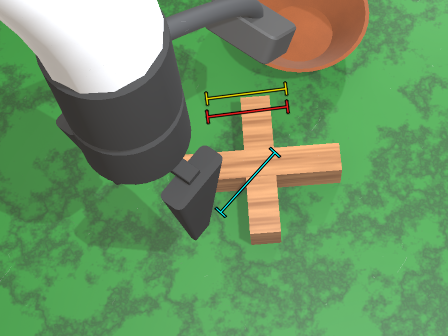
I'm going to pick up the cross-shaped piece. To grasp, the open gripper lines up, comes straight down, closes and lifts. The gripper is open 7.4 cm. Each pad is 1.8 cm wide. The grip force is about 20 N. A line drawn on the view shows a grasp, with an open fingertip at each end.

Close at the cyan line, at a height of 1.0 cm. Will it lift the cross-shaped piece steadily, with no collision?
No
